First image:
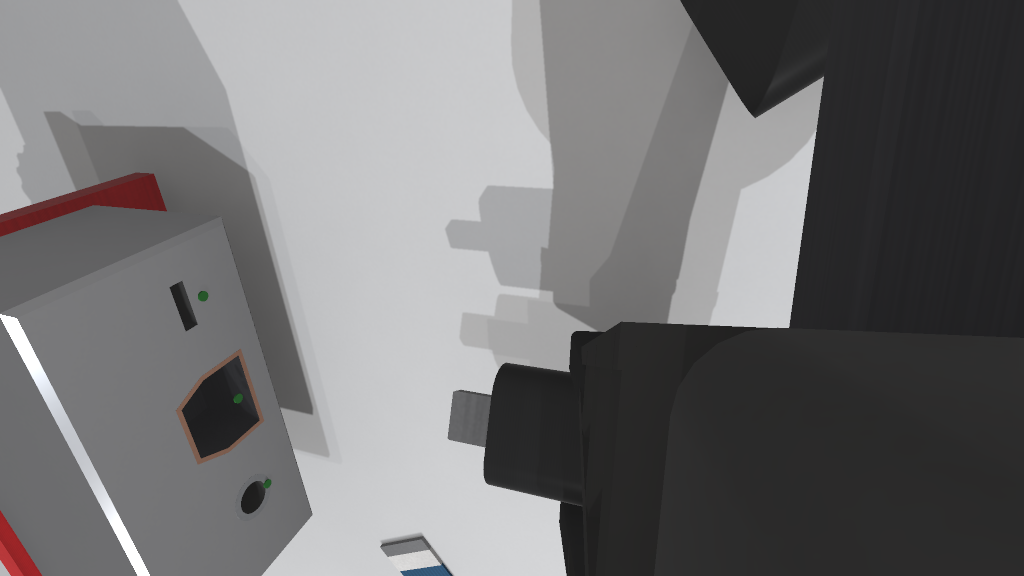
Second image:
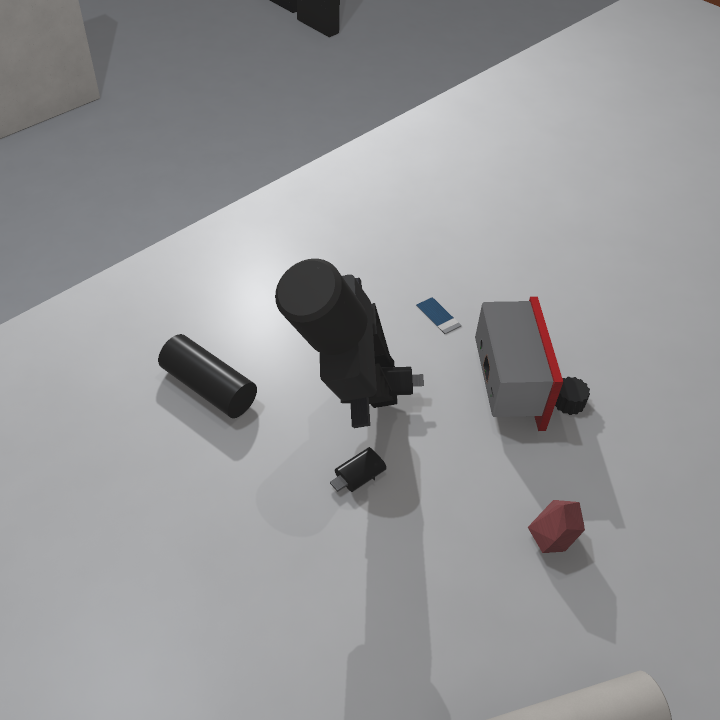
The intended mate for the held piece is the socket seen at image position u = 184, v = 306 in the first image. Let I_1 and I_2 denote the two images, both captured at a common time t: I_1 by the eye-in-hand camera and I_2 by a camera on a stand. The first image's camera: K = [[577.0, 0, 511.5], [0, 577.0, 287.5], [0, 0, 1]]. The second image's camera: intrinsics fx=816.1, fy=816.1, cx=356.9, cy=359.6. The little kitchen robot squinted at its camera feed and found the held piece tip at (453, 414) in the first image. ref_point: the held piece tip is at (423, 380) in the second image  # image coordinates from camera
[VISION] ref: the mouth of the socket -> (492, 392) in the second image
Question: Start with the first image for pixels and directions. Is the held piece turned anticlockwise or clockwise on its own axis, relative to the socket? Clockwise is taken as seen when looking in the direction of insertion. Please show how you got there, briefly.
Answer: Across its leading end, its midline runs from (450, 437) to (455, 391)
Matched to the socket, that would run from (455, 432) to (450, 395)
So it's rolled about 31° clockwise
Final answer: Clockwise
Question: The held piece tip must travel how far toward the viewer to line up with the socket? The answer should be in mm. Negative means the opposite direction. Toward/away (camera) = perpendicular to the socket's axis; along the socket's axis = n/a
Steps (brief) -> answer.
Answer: The first image: leading end at (453, 414), socket at (184, 306)
The second image: leading end at (423, 380), socket at (492, 392)
Let g be the gap along the axis, d the offset away from the first image's camera, and s the offset downward in the first image
s ≈ 10.2 mm
In the first image it looks 46.0 mm out along the axis: 0.65 g + 0.76 d - 0.05 s = 46.0
In the second image it looks 51.0 mm out along the axis: 0.97 g + 0.23 d = 51.0
Solving: g = 47.8 mm, d = 20.4 mm
Final answer: 20.4
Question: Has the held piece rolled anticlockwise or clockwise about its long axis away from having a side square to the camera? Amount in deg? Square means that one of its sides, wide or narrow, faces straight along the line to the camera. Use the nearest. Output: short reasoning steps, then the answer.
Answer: Across its leading end, its midline runs from (450, 437) to (455, 391)
Square to the camera, that would run from (448, 437) to (457, 391)
So it's rolled about 12° anticlockwise
Final answer: Anticlockwise, 12 deg
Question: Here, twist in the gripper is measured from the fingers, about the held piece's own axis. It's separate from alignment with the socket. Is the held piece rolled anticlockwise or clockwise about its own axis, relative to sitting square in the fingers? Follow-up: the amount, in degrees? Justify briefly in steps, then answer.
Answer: Across its leading end, its midline runs from (450, 437) to (455, 391)
Square in the fingers, that would run from (452, 435) to (453, 392)
So it's rolled about 14° clockwise
Final answer: Clockwise, 14 deg
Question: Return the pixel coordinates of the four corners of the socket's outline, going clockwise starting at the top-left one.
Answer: (169, 287), (182, 280), (197, 324), (185, 331)
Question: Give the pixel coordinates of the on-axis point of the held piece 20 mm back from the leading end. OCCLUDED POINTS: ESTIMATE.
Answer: (558, 434)
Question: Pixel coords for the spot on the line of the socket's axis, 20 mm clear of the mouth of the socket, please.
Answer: (270, 320)
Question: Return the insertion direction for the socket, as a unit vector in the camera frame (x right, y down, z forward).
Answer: [-0.93, -0.11, 0.35]
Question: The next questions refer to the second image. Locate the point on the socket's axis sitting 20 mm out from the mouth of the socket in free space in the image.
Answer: (465, 392)
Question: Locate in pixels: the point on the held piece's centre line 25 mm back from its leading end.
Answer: (390, 381)
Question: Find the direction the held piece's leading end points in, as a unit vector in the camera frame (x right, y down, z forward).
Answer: [1.00, -0.04, 0.07]
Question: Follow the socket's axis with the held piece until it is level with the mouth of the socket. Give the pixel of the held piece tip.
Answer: (485, 378)
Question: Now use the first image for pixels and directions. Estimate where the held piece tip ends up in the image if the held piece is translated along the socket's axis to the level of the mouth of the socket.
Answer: (251, 372)
